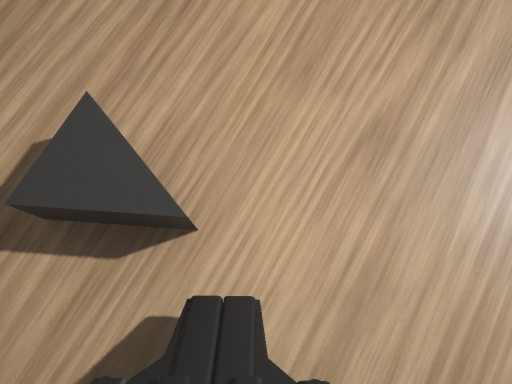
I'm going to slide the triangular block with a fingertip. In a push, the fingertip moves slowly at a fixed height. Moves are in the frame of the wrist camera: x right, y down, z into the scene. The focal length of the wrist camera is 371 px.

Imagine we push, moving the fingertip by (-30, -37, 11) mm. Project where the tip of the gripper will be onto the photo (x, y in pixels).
(136, 194)

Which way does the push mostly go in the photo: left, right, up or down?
up

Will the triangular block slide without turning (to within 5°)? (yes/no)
no

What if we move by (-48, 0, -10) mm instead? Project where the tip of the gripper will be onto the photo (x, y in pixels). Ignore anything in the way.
(44, 331)
